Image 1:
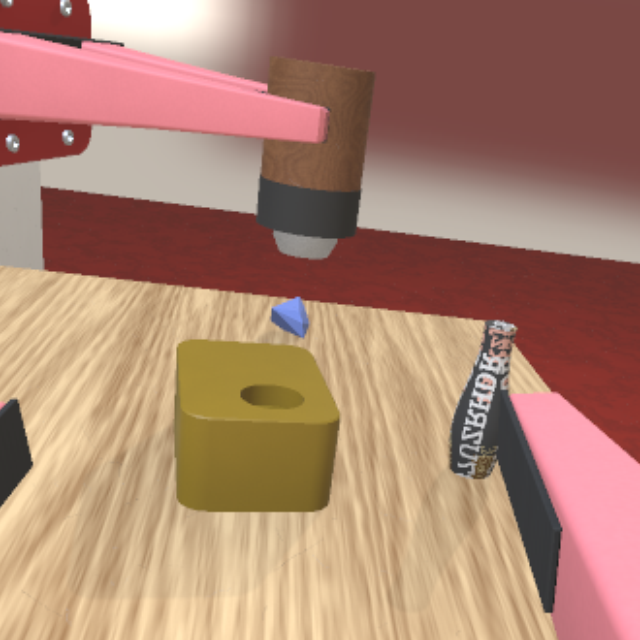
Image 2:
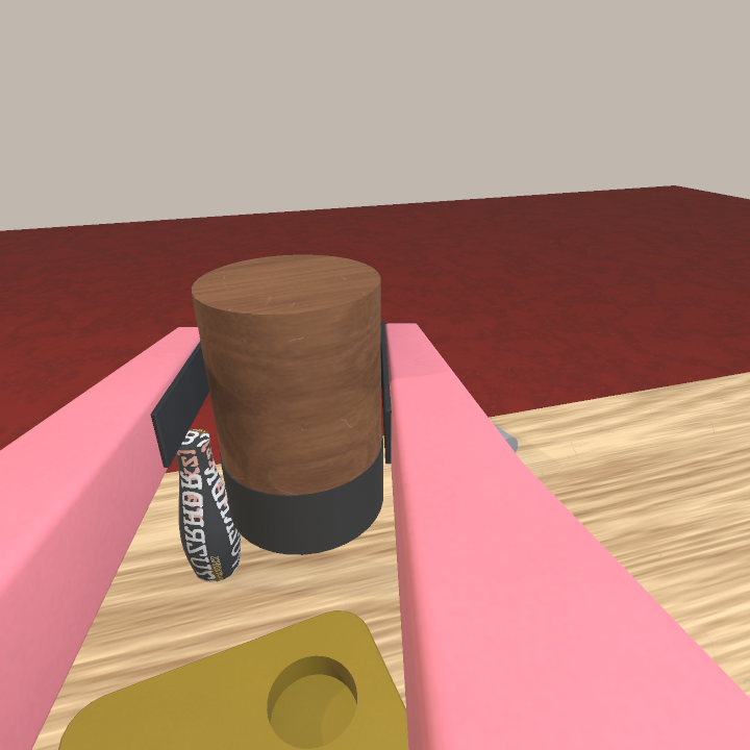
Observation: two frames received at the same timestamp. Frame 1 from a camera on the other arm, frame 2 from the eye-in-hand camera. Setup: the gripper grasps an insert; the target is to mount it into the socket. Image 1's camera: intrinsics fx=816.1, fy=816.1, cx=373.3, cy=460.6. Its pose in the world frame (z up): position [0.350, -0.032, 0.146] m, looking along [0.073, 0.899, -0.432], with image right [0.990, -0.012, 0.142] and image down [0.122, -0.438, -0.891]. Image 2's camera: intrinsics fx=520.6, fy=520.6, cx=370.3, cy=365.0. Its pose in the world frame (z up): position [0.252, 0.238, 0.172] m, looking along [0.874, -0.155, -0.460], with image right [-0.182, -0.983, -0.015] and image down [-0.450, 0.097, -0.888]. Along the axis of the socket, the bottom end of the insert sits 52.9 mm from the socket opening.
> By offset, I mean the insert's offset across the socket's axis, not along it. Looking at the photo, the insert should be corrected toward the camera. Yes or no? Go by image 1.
No
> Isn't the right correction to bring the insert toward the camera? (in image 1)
No
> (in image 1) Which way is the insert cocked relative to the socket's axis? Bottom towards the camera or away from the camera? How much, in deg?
0°
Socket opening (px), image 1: [272, 396]
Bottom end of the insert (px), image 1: [303, 252]
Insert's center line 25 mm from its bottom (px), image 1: [312, 172]
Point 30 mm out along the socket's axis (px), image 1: [280, 315]
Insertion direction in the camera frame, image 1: [-0.14, 0.89, 0.43]
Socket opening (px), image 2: [312, 698]
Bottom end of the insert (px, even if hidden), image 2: [310, 525]
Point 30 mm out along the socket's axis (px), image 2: [303, 620]
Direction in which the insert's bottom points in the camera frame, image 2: [0.02, 0.89, 0.46]
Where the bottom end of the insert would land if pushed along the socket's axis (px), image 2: [324, 673]
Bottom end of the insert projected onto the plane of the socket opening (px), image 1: [287, 402]
